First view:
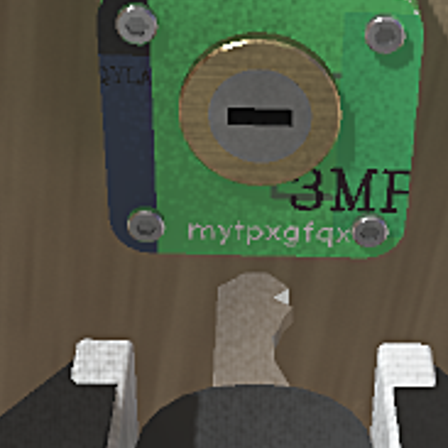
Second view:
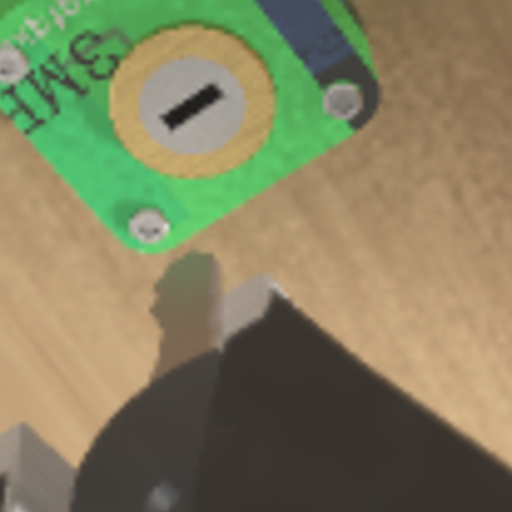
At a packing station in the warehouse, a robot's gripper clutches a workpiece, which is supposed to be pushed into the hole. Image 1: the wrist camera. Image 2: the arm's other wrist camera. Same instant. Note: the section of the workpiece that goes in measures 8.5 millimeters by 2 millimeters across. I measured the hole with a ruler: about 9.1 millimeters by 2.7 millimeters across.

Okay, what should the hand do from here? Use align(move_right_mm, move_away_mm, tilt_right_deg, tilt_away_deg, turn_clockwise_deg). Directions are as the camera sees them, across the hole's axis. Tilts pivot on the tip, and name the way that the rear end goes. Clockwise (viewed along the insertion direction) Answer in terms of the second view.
align(0.0, 0.2, 0, 0, 0)
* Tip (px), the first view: (256, 280)
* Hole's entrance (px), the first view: (260, 116)
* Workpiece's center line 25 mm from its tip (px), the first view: (255, 422)
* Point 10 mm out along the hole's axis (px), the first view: (259, 150)
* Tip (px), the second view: (184, 264)
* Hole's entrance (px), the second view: (192, 106)
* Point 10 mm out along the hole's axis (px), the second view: (190, 139)
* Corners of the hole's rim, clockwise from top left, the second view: (159, 117), (213, 81), (225, 95), (171, 131)
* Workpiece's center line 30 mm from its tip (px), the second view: (177, 441)
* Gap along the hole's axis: 41.0 mm
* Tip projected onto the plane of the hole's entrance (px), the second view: (192, 105)
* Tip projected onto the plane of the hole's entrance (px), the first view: (259, 118)
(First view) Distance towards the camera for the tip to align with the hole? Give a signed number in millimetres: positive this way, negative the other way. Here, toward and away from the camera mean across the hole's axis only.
0.2
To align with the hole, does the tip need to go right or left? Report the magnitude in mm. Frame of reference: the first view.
Right, 0.1 mm
